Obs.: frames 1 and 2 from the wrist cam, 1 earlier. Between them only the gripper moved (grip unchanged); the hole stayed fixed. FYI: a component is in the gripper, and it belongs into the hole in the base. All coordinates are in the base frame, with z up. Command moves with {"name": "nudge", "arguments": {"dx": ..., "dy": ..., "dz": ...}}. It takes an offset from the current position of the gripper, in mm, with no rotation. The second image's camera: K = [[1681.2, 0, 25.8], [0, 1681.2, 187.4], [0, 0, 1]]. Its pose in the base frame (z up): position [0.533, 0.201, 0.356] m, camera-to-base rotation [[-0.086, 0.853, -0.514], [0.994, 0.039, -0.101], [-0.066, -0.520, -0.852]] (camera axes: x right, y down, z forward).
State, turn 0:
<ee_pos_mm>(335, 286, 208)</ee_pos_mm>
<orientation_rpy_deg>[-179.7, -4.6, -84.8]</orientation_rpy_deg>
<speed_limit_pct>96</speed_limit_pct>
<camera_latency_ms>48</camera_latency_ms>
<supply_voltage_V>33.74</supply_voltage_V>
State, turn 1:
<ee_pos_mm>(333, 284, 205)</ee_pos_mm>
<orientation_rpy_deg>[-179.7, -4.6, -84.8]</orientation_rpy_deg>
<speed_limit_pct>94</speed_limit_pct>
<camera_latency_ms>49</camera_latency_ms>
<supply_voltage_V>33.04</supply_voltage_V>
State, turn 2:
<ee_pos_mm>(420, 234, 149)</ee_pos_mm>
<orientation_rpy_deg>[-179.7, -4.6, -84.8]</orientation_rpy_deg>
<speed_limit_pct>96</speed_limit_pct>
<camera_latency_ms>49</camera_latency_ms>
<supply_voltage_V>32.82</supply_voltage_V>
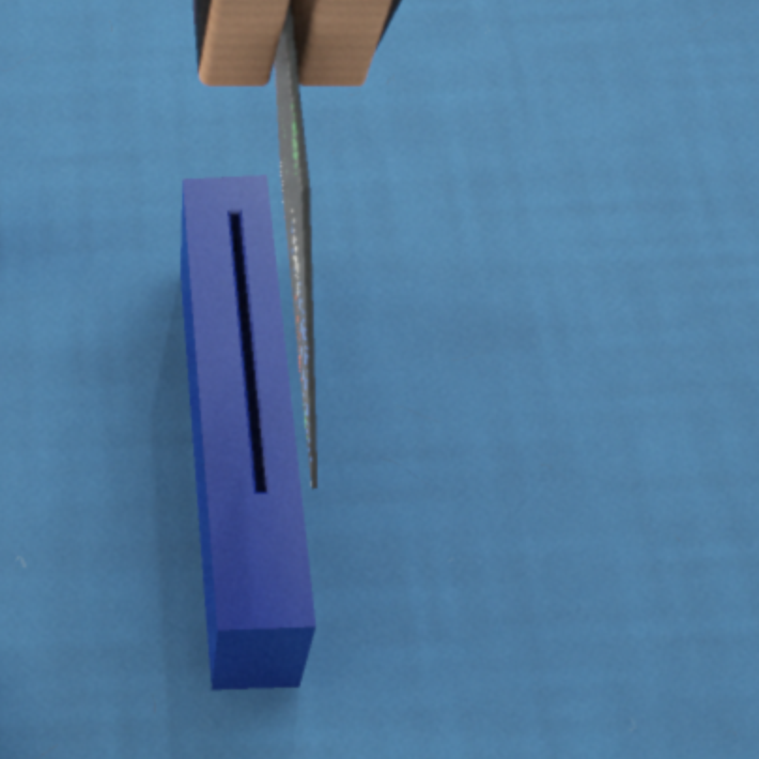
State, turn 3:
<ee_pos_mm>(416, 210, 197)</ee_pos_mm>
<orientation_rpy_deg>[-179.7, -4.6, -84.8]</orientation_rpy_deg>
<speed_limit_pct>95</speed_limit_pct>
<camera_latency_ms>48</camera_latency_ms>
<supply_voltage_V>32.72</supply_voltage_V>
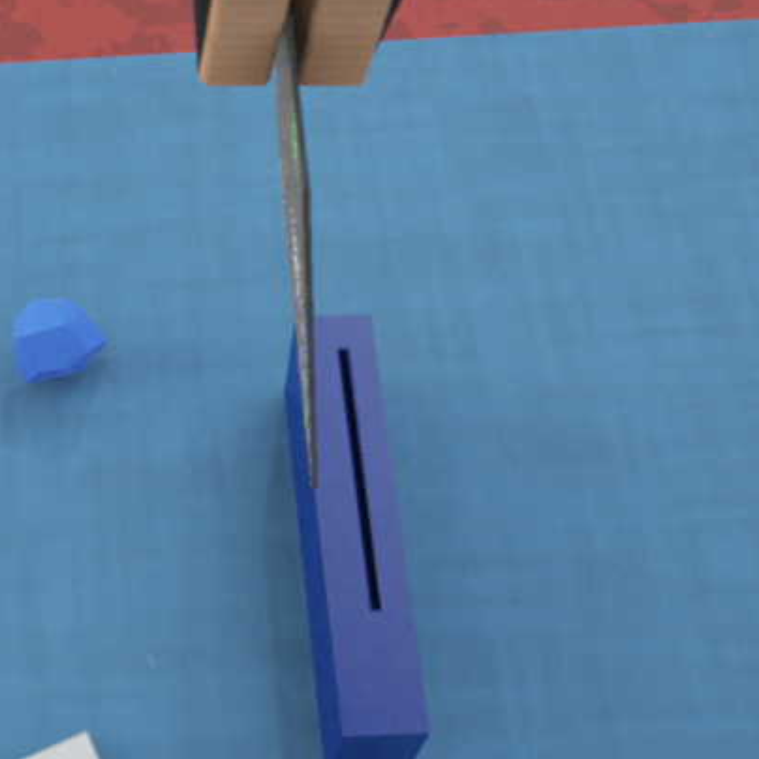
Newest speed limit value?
95%
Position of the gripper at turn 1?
(333, 284, 205)
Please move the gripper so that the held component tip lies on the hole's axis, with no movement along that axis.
{"name": "nudge", "arguments": {"dx": -11, "dy": 18, "dz": 0}}
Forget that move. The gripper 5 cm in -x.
{"name": "nudge", "arguments": {"dx": -50, "dy": 0, "dz": 0}}
